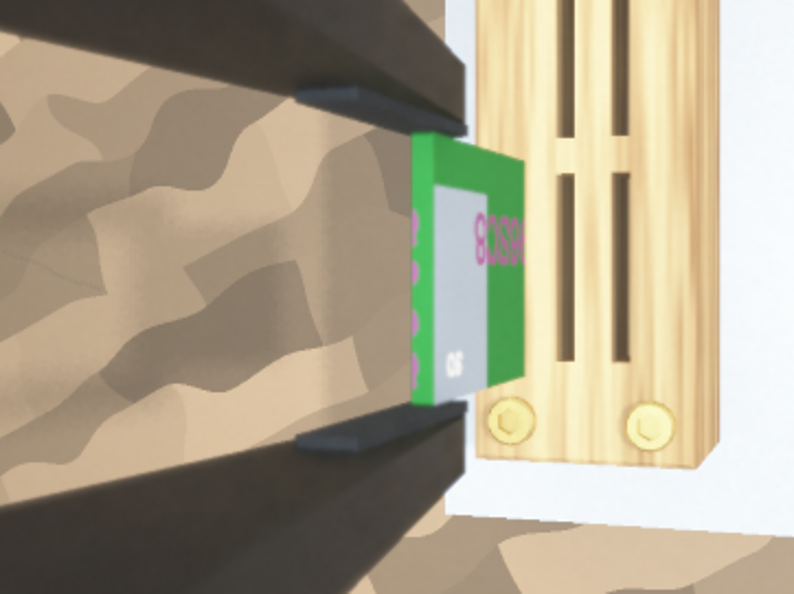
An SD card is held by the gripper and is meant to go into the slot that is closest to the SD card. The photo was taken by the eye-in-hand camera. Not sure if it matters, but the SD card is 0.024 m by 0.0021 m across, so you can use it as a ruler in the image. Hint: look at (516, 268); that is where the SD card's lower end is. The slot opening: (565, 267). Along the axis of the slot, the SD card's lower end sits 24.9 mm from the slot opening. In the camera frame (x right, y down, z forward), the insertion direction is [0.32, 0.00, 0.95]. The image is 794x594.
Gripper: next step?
It's lined up and straight, so push it straight in.
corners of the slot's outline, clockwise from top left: (556, 173), (575, 173), (575, 361), (556, 361)
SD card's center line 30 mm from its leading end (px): (428, 268)
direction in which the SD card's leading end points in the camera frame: [0.33, 0.00, 0.94]
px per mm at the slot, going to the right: 7.6
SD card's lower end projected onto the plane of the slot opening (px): (565, 268)
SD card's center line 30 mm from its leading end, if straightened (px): (429, 268)
